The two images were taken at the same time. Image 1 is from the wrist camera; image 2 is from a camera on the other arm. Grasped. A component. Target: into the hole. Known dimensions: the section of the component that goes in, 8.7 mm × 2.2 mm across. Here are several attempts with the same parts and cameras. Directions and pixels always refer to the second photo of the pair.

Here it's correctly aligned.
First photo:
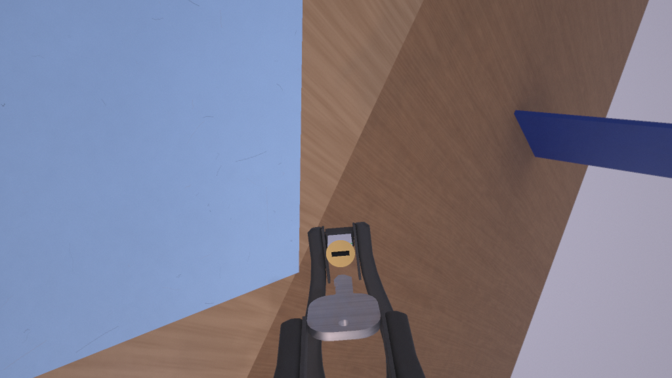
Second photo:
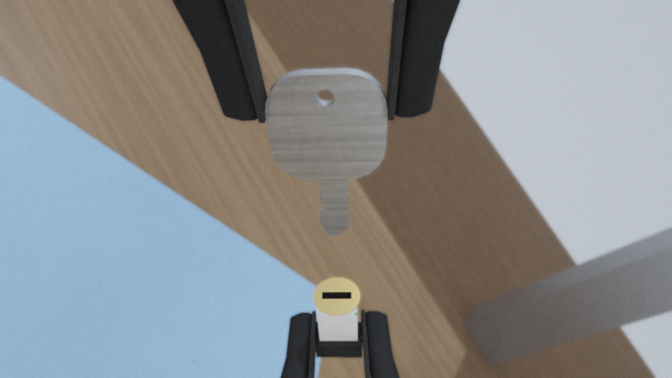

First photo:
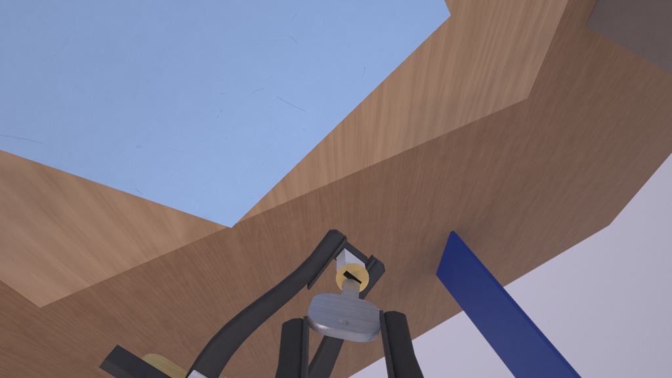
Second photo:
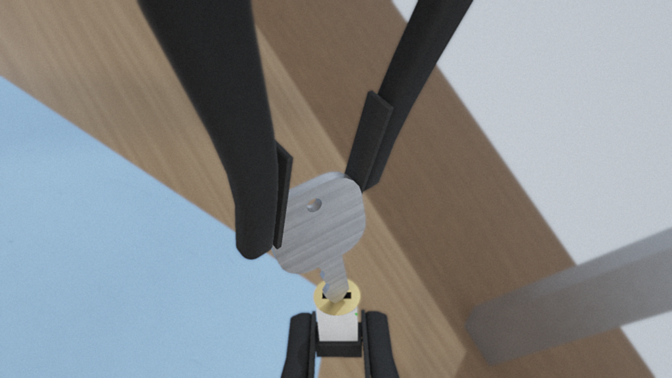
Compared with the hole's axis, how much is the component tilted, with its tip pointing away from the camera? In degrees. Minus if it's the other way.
1

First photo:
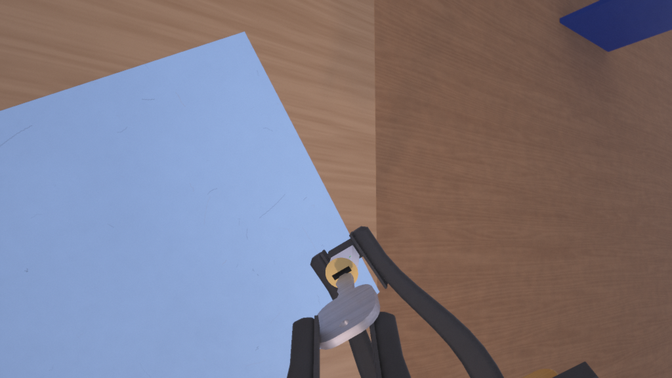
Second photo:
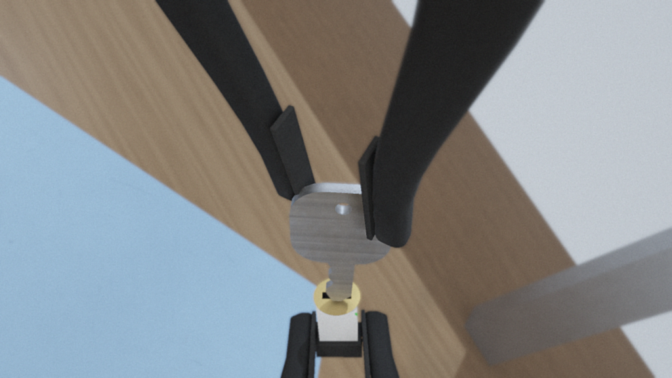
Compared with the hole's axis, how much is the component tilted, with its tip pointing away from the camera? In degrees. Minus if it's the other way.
5

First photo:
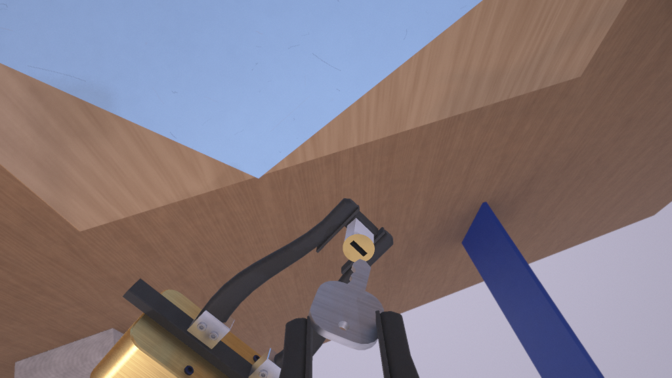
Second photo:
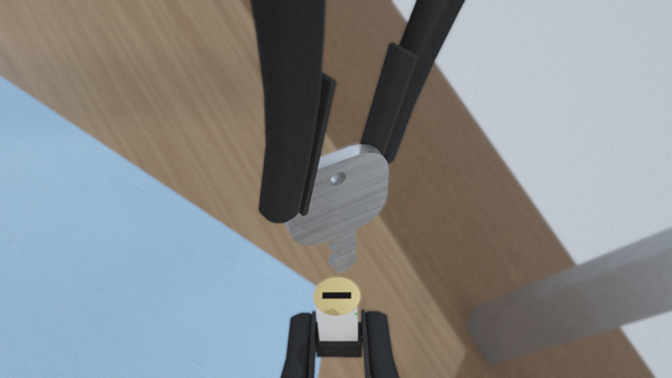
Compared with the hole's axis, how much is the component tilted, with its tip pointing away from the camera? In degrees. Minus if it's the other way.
10

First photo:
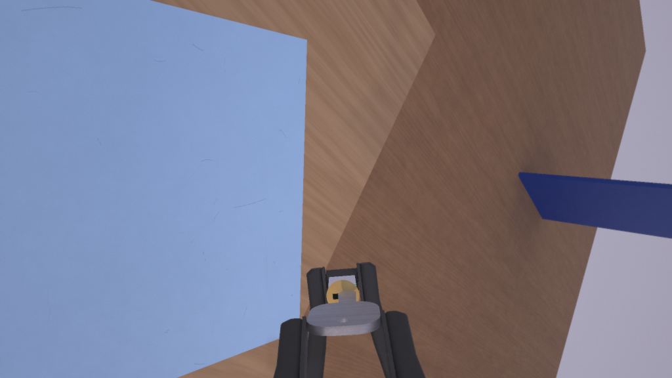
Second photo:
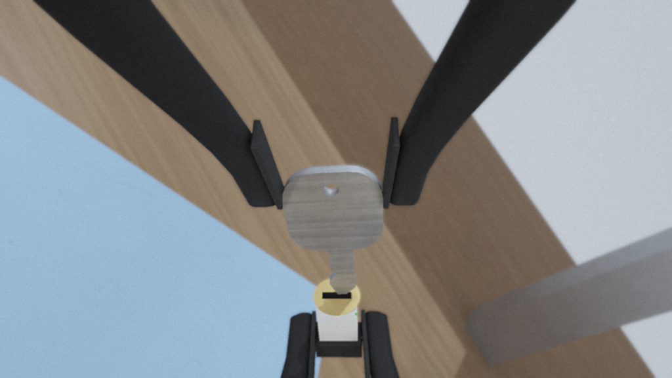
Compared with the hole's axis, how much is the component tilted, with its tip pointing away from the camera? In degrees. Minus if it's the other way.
-3

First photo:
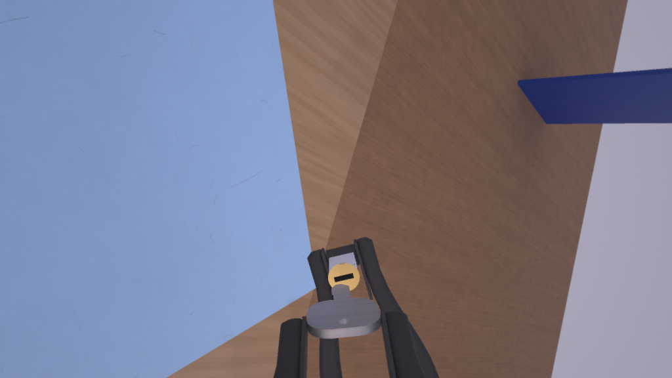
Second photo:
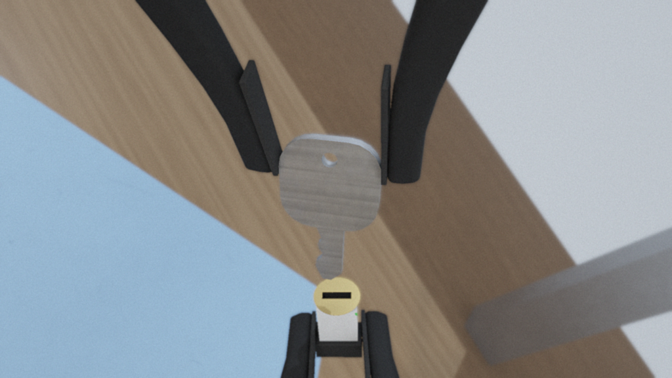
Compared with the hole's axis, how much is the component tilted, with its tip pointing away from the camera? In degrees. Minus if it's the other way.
-6
